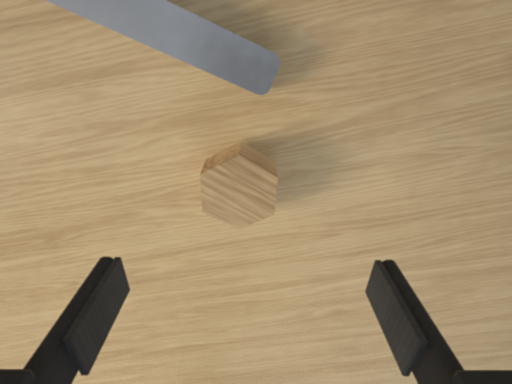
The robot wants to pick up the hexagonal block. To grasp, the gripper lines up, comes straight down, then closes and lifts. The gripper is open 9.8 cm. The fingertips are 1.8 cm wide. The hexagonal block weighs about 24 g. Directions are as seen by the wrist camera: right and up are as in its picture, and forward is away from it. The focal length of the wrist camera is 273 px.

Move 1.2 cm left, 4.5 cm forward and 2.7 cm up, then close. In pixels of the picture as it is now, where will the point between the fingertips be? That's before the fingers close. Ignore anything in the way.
(230, 202)

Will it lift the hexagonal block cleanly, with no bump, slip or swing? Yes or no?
No

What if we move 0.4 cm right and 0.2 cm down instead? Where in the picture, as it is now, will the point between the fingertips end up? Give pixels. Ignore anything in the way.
(259, 280)

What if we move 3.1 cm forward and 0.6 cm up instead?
(250, 245)
